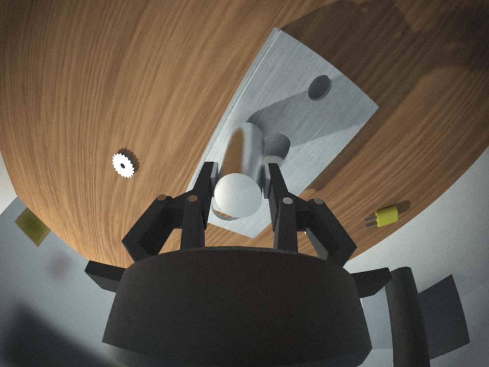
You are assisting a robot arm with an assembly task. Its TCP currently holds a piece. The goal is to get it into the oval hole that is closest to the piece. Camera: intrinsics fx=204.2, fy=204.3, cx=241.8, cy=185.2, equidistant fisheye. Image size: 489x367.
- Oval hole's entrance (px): [269, 155]
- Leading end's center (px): [246, 145]
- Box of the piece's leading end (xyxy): [228, 122, 264, 165]
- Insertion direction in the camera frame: [0.05, -0.67, 0.74]
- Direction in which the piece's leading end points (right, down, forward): [0.11, -0.74, 0.66]
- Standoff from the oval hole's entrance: 5.6 mm
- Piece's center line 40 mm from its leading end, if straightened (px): [244, 182]
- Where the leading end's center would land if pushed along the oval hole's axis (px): [246, 142]
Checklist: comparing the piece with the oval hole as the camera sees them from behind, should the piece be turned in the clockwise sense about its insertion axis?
Yes
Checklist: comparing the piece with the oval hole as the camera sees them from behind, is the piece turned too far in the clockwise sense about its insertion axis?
No
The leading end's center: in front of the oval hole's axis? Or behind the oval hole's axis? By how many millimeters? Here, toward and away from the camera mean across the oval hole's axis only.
In front, 12.1 mm
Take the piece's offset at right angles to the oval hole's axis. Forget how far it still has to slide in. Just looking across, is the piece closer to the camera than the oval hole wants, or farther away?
closer
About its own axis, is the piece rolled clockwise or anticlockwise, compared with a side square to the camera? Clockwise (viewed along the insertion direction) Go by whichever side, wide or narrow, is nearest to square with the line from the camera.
Anticlockwise
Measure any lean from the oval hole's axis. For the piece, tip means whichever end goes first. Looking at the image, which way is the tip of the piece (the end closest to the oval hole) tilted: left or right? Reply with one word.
right
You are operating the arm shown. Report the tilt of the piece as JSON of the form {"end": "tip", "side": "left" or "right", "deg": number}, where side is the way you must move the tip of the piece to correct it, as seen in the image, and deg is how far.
{"end": "tip", "side": "left", "deg": 3.9}
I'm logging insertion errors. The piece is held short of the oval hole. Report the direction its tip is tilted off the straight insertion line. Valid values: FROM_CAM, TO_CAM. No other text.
TO_CAM
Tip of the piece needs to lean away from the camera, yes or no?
Yes
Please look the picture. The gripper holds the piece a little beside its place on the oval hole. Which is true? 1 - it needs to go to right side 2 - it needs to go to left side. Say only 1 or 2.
1
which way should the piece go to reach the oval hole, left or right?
right
